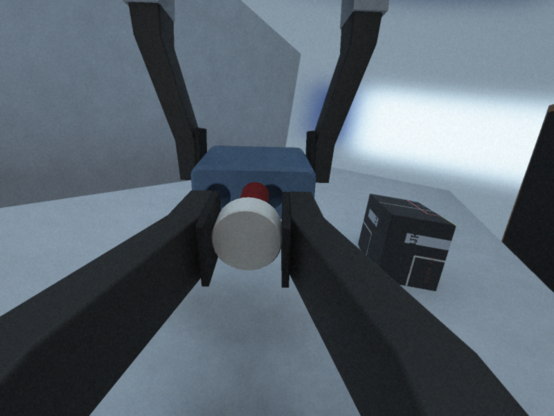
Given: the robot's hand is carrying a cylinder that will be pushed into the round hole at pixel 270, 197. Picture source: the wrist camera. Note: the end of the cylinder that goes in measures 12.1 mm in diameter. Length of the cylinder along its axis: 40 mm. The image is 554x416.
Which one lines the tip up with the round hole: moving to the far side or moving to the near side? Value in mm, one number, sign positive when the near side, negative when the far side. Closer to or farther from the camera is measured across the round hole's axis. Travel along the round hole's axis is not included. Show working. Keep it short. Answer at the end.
Tip at (255, 195), round hole at (270, 197)
Gap along the axis ≈ 12.8 mm
Pushed straight in, it lands at (256, 186)
Its miss has a component of 11.1 px to the near side
Scale that way ≈ 1.98 px/mm
Offset = 11.1 / 1.98 = 5.6 mm
Final answer: -5.6
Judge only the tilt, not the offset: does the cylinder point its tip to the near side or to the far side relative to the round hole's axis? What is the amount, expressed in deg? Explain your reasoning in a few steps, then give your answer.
Tip at (255, 195)
30 mm back along its center line: (249, 227)
If it were straight, that would be at (252, 223)
The difference has a component of 4.0 px to the far side
At about 2.59 px/mm, that's 4.0 / 2.59 = 1.5 mm
Its back end leans asin(1.5 / 30) = 3° that way, so its tip points to the near side
Final answer: 3° to the near side
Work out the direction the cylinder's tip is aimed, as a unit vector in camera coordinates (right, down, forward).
[0.01, -0.41, 0.91]
